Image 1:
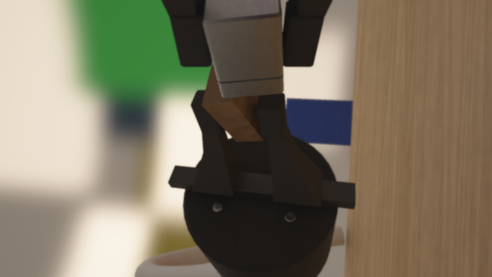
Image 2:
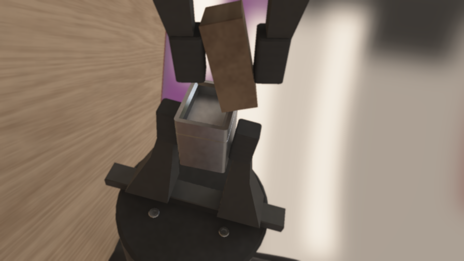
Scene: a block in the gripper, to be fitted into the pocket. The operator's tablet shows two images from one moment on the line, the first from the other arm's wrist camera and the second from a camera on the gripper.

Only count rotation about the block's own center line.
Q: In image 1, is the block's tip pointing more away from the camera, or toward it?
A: Toward
